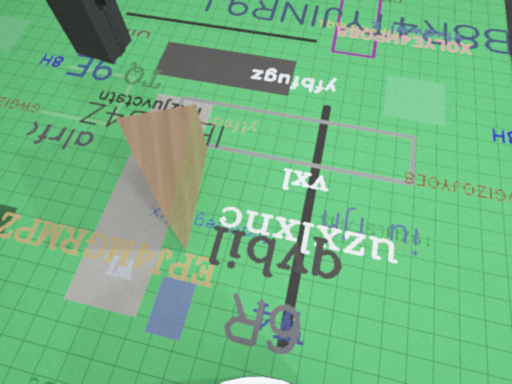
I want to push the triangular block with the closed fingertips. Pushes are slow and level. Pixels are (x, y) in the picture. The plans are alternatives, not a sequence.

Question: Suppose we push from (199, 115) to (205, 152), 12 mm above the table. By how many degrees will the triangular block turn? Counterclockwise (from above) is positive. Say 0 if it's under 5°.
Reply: -34

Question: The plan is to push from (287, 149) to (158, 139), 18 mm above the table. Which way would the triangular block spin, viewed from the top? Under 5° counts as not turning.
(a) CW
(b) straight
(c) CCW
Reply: c

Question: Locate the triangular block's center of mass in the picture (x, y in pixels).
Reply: (169, 166)

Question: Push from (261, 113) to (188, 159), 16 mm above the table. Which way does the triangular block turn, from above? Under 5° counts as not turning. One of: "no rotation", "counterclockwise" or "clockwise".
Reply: counterclockwise

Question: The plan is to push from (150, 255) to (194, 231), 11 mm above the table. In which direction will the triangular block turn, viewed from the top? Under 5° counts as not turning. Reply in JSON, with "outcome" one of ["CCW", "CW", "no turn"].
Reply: {"outcome": "CCW"}

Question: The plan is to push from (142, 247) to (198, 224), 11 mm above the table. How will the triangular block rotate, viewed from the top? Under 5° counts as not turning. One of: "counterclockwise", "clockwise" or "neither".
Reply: counterclockwise
